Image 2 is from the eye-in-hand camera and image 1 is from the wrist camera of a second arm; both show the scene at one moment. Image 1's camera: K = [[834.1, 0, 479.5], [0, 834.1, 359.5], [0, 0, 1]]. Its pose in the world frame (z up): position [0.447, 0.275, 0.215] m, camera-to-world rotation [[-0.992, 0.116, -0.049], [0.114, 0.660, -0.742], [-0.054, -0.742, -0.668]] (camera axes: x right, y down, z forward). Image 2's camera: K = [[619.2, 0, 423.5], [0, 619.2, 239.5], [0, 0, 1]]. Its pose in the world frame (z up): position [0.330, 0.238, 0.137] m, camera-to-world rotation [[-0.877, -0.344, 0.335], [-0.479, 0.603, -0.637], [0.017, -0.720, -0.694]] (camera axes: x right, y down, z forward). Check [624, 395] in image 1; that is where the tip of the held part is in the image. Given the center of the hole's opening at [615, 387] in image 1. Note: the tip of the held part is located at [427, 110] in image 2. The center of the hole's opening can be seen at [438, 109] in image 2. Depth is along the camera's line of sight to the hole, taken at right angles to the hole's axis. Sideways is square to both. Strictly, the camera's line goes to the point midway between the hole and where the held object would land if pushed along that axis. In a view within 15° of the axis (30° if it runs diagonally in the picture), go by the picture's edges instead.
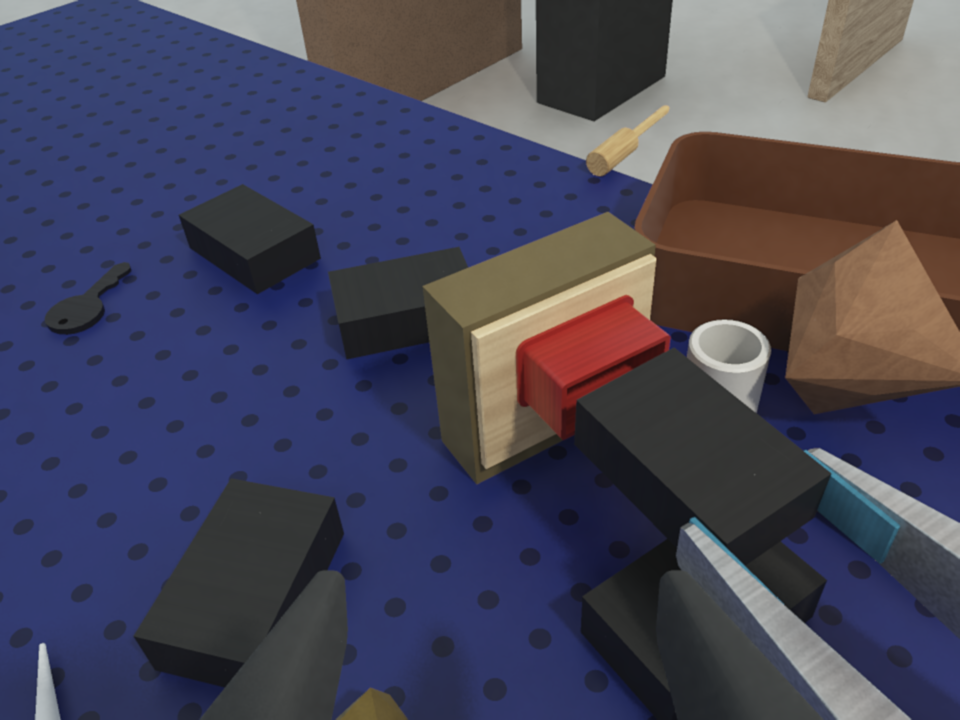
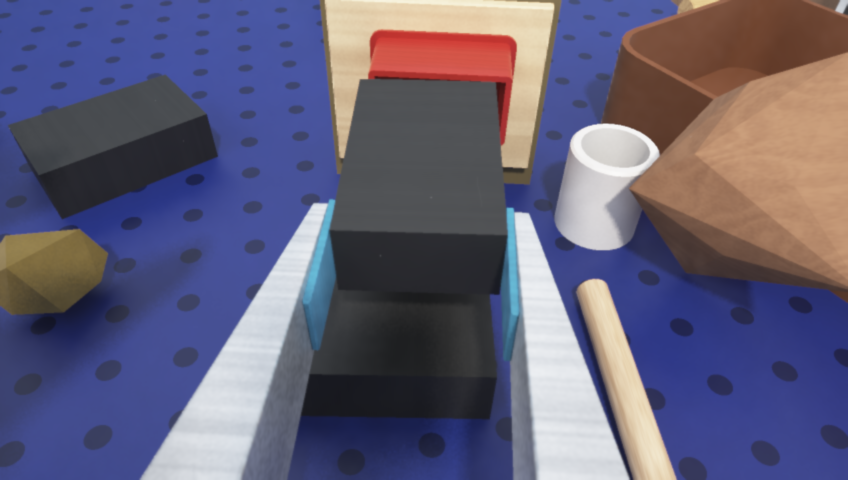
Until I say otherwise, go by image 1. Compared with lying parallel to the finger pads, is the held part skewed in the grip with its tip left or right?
left

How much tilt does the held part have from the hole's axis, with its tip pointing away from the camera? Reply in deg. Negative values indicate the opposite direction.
-2.5

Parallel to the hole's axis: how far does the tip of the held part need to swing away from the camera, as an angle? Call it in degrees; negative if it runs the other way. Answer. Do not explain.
2.5

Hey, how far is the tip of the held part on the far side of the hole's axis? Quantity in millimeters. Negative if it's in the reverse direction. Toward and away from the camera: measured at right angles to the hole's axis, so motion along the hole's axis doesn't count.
-5

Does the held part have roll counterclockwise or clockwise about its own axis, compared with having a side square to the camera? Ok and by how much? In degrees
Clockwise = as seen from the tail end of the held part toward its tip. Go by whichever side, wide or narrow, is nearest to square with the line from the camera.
clockwise, 34.0°

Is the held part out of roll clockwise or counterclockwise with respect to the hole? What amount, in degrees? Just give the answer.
counterclockwise, 0.7°
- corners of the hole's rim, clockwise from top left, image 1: [566, 388], [665, 340], [660, 387], [565, 435]
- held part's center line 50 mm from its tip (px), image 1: [757, 515]
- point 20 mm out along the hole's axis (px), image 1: [661, 429]
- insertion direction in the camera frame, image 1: [-0.52, -0.55, 0.65]
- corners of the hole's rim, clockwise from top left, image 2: [374, 76], [506, 82], [499, 141], [376, 134]
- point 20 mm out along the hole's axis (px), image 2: [435, 152]
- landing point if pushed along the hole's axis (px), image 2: [428, 96]
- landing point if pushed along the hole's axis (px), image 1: [608, 381]

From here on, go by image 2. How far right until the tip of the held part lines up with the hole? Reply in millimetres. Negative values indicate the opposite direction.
3

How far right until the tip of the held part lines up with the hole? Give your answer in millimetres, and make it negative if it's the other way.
3
